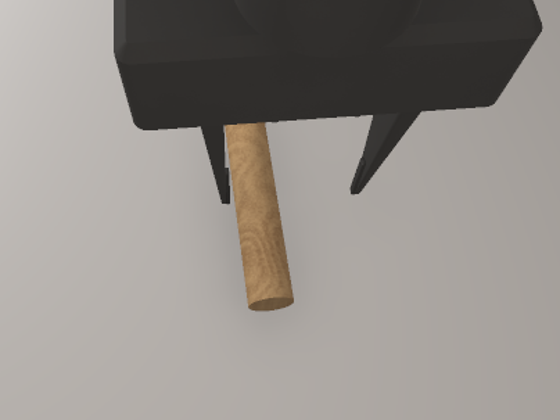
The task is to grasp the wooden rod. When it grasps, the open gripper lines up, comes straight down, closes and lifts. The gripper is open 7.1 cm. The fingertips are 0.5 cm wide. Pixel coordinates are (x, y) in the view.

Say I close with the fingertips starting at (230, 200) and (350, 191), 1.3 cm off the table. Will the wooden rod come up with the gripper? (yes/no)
yes
